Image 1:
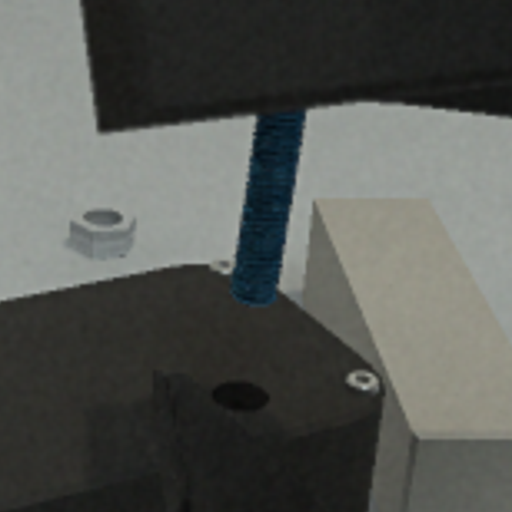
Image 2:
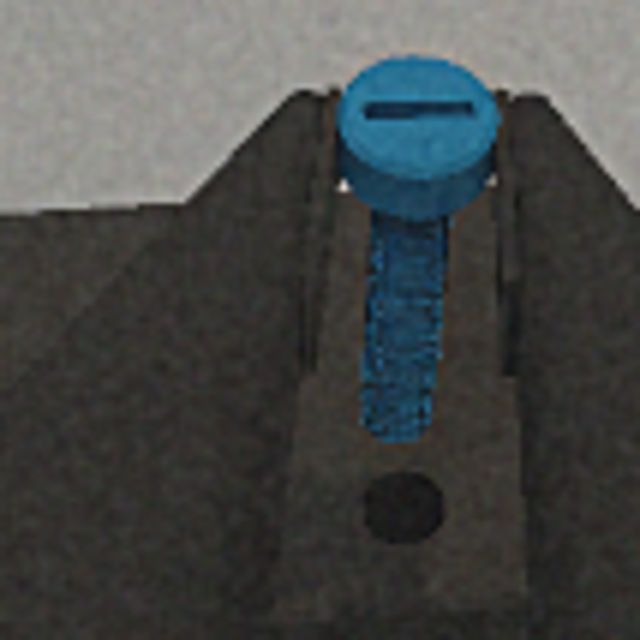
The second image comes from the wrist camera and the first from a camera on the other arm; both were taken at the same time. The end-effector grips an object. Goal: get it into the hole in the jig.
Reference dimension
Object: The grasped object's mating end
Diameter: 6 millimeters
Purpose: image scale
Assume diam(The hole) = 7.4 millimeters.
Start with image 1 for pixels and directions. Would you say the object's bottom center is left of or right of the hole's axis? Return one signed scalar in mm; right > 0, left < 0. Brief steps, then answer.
Bottom at (252, 295), hole at (240, 396)
Gap along the axis ≈ 15.8 mm
Pushed straight in, it lands at (242, 402)
Its miss has a component of 2.7 px right
Scale that way ≈ 7.82 px/mm
Offset = 2.7 / 7.82 = 0.3 mm
So: 0.3

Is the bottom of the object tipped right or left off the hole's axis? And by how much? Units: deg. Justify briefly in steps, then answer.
Bottom at (252, 295)
20 mm back along its center line: (276, 149)
If it were straight, that would be at (267, 149)
The difference has a component of 8.9 px right
At about 8.51 px/mm, that's 8.9 / 8.51 = 1.0 mm
Its top leans asin(1.0 / 20) = 3° that way, so its bottom points left
So: left, 3°
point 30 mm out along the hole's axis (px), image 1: (260, 187)
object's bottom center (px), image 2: (396, 414)
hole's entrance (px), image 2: (403, 507)
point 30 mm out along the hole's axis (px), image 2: (401, 290)
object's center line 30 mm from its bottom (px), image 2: (413, 178)
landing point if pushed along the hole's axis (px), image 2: (397, 522)
